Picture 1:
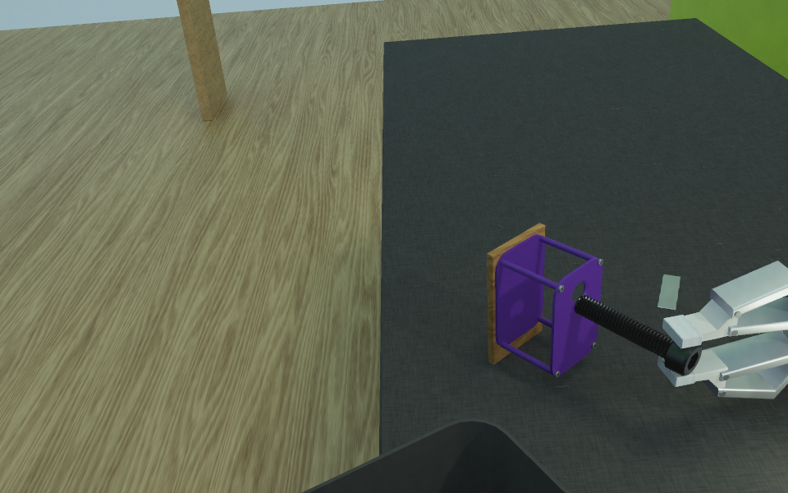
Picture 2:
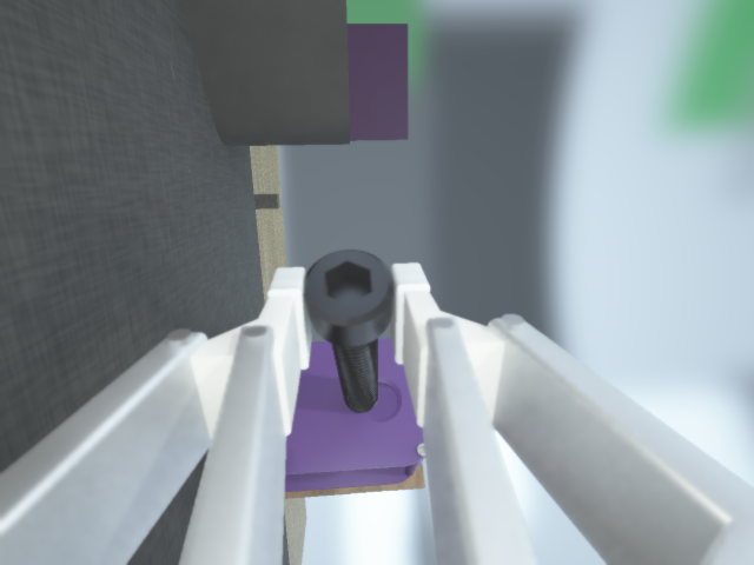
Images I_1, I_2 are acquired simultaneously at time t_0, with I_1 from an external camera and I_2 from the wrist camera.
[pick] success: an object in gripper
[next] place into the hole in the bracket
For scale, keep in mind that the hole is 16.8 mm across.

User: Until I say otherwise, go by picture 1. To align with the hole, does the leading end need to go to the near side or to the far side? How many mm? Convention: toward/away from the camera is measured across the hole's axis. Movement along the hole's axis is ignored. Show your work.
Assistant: Picture 1: leading end at (580, 303), hole at (579, 293)
Picture 2: leading end at (361, 396), hole at (379, 399)
Let g be the gap along the axis, d the offset away from picture 1's camera, and s the offset downward in picture 1
s ≈ 7.3 mm
In picture 1 it looks 3.4 mm out along the axis: 0.89 g + 0.46 d = 3.4
In picture 2 it looks 0.0 mm out along the axis: 0.3 g - 0.84 d + 0.44 s = 0.0
Solving: g = 1.6 mm, d = 4.4 mm
Final answer: 4.4 mm to the near side

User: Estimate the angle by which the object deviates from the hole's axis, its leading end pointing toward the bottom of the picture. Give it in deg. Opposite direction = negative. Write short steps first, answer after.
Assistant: Leading end at (580, 303)
50 mm back along its center line: (637, 332)
If it were straight, that would be at (638, 330)
The difference has a component of 2.8 px toward the bottom of the picture
At about 1.4 px/mm, that's 2.8 / 1.4 = 2.0 mm
Its rear end leans asin(2.0 / 50) = 2° that way, so its leading end points toward the top of the picture
Final answer: -2

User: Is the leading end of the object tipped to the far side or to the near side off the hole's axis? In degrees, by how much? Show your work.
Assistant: Leading end at (580, 303)
50 mm back along its center line: (637, 332)
If it were straight, that would be at (638, 330)
The difference has a component of 0.4 px to the far side
At about 0.57 px/mm, that's 0.4 / 0.57 = 0.7 mm
Its rear end leans asin(0.7 / 50) = 1° that way, so its leading end points to the near side
Final answer: 1° to the near side

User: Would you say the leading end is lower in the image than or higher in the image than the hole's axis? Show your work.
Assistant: Leading end at (580, 303), hole at (579, 293)
Gap along the axis ≈ 1.6 mm
Pushed straight in, it lands at (578, 302)
Its miss has a component of 9.6 px toward the bottom of the picture
Scale that way ≈ 1.32 px/mm
Offset = 9.6 / 1.32 = 7.3 mm
Final answer: lower
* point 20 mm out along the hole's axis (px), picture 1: (602, 303)
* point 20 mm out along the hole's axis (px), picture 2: (381, 384)
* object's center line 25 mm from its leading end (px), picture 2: (358, 376)
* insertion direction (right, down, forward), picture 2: [-0.04, 0.55, 0.83]
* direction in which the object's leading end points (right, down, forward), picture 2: [0.01, 0.56, 0.83]
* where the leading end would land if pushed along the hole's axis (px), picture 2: (361, 397)

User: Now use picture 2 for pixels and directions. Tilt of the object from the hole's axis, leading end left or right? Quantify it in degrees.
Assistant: 2° right

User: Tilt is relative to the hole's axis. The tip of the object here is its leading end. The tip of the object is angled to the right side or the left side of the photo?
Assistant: It is angled to the right side.
